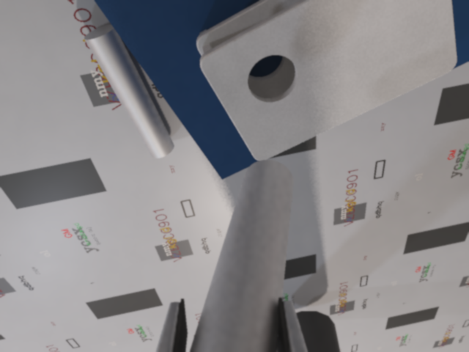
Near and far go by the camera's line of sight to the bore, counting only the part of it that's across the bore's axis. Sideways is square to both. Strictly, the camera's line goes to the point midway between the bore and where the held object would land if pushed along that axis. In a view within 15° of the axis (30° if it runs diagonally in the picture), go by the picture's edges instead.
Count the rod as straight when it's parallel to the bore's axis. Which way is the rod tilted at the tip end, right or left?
Right
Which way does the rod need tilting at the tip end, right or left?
Left
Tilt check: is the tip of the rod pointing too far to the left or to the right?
right
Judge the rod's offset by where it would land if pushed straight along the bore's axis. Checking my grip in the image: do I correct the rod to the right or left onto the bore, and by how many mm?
Right, 14.1 mm
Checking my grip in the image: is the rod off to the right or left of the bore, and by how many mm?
Left, 14.1 mm
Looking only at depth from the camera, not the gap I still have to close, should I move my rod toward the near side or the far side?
Toward the near side.
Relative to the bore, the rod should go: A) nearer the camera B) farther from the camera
A
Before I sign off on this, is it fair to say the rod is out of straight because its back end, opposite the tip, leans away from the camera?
No
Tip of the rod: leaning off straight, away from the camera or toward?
Away
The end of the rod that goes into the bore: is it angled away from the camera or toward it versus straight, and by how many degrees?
Away from the camera, 14°
